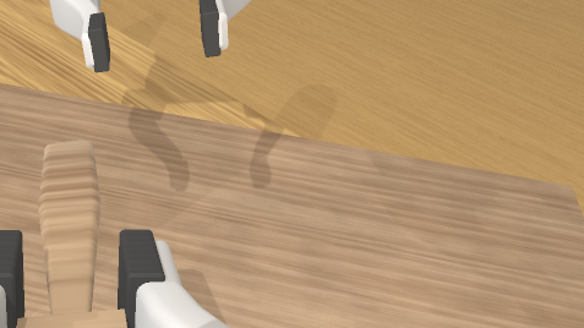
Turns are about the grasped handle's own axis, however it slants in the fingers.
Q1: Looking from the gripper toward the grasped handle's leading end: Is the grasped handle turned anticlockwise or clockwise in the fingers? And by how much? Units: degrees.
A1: anticlockwise, 5°
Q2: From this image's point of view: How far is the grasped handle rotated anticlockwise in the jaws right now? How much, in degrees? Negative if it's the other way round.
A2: 5
